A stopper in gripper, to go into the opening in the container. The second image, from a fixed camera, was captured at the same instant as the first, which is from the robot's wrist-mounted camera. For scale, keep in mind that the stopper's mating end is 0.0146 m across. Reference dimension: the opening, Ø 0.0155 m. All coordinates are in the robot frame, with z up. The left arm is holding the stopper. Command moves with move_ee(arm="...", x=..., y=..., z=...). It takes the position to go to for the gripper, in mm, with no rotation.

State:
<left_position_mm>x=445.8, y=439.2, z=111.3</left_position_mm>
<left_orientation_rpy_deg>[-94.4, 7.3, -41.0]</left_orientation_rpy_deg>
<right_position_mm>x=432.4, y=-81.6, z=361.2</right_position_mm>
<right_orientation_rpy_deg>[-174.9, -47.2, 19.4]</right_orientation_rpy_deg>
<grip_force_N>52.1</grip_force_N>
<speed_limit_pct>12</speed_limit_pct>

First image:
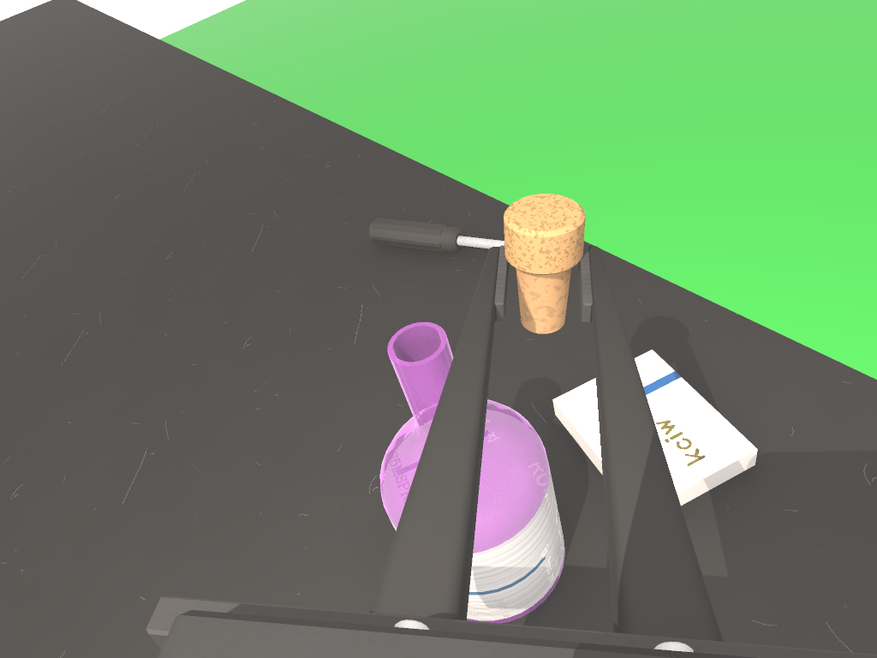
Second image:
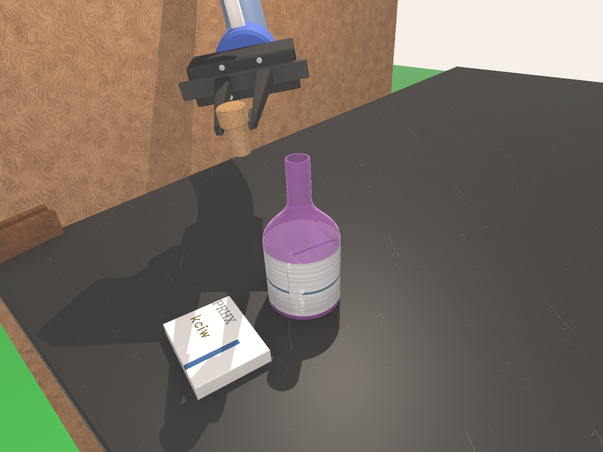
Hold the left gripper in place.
move_ee(arm="left", x=445.8, y=439.2, z=111.3)
